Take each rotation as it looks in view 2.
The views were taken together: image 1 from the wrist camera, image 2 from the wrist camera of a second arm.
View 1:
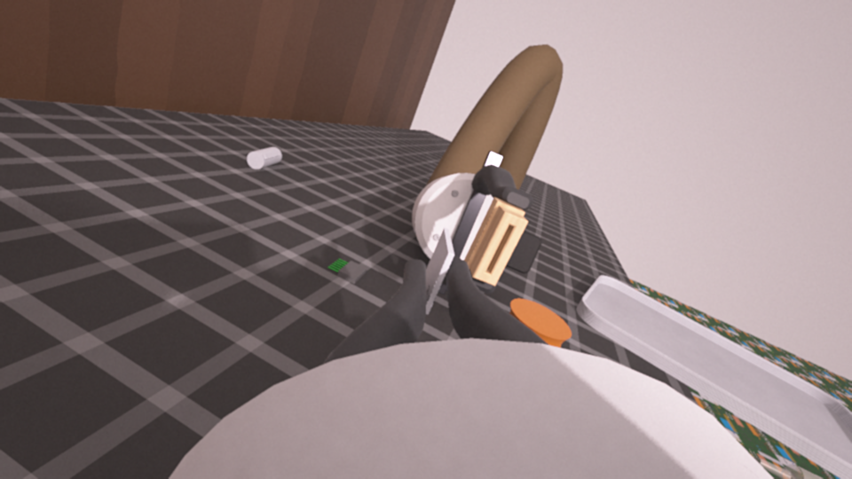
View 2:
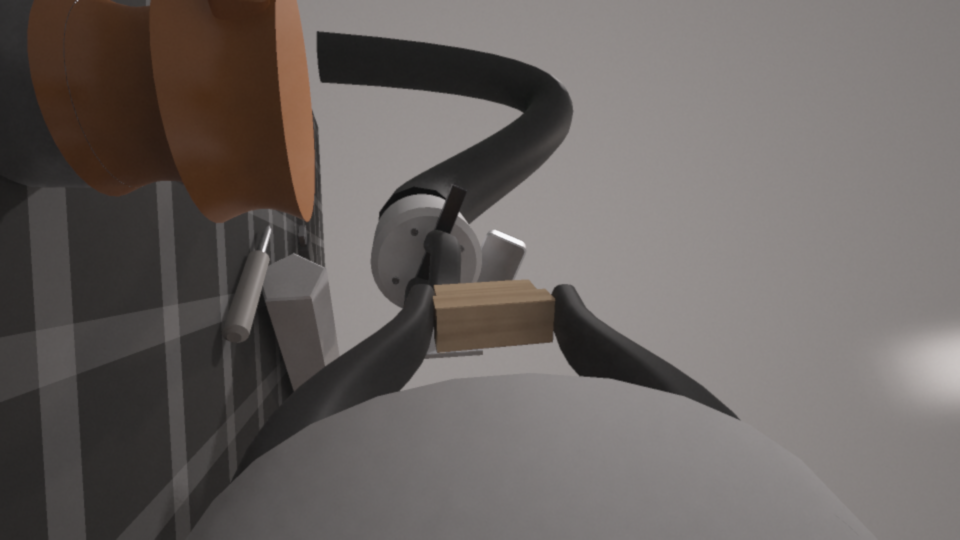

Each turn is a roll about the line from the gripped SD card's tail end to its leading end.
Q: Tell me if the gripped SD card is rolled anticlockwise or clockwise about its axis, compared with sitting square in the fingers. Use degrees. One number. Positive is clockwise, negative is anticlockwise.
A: -21
